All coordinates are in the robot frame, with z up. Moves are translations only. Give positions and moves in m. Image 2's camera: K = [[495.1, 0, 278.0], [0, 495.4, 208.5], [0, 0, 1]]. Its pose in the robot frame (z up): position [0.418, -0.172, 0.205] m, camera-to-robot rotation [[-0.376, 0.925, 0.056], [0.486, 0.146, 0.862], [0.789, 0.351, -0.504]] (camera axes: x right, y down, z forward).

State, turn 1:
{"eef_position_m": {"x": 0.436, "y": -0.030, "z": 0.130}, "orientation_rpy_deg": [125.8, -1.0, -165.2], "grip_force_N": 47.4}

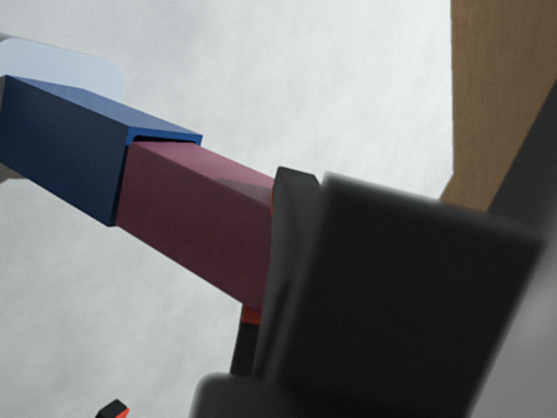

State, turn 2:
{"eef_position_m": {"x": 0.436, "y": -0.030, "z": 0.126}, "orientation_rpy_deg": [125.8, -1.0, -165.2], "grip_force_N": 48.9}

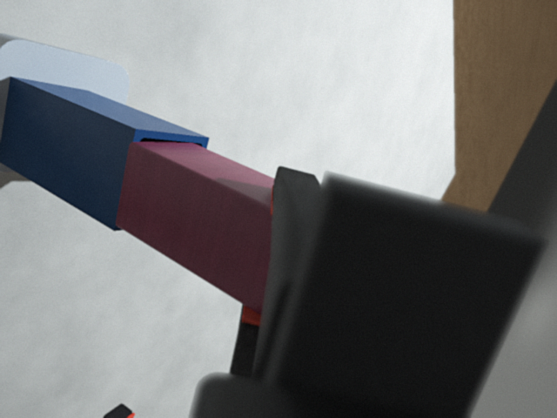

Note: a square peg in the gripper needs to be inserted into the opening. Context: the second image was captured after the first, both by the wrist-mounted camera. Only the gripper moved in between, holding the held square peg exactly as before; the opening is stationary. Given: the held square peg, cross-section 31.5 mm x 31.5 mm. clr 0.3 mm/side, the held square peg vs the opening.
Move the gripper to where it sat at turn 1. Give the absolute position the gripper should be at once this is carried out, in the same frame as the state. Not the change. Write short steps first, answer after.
Now at {"x": 0.436, "y": -0.030, "z": 0.126}
Move by {"x": 0.000, "y": 0.000, "z": 0.004}
x: 0.436 + 0.000 = 0.436
y: -0.030 + 0.000 = -0.030
z: 0.126 + 0.004 = 0.130
Answer: {"x": 0.436, "y": -0.030, "z": 0.130}

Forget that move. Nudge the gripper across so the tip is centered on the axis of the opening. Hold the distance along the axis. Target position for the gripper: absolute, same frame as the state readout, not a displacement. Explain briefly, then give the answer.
Now at {"x": 0.436, "y": -0.030, "z": 0.126}
Move by {"x": -0.001, "y": 0.004, "z": 0.000}
x: 0.436 - 0.001 = 0.435
y: -0.030 + 0.004 = -0.026
z: 0.126 + 0.000 = 0.126
Answer: {"x": 0.435, "y": -0.026, "z": 0.126}
